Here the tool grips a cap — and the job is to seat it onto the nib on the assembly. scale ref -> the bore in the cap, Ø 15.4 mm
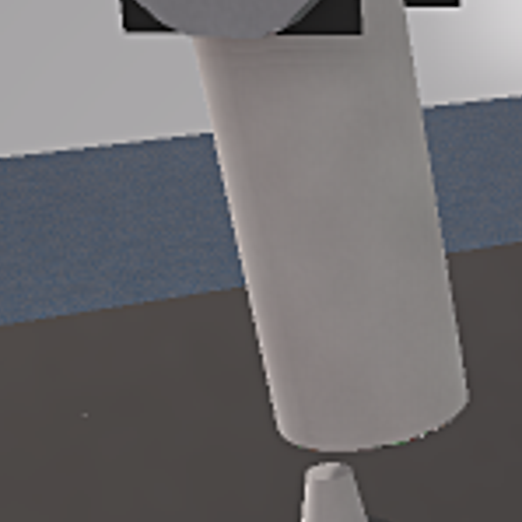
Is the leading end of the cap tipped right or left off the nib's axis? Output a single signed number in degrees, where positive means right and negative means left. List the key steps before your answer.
Leading end at (373, 412)
30 mm back along its center line: (314, 102)
If it were straight, that would be at (347, 96)
The difference has a component of 33.8 px left
At about 11.34 px/mm, that's 33.8 / 11.34 = 3.0 mm
Its upper end leans asin(3.0 / 30) = 6° that way, so its leading end points right
Answer: 6
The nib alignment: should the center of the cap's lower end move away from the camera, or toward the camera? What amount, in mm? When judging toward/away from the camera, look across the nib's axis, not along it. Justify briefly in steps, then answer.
Leading end at (373, 412), nib at (329, 471)
Gap along the axis ≈ 5.3 mm
Pushed straight on, it lands at (377, 463)
Its miss has a component of 3.5 px away from the camera
Scale that way ≈ 3.87 px/mm
Offset = 3.5 / 3.87 = 0.9 mm
Answer: toward, 0.9 mm
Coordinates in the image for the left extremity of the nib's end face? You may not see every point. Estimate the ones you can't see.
(307, 473)
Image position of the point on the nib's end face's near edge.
(329, 479)
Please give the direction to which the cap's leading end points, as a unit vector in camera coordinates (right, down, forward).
[0.13, 0.90, 0.42]
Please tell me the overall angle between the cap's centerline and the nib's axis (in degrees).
6°
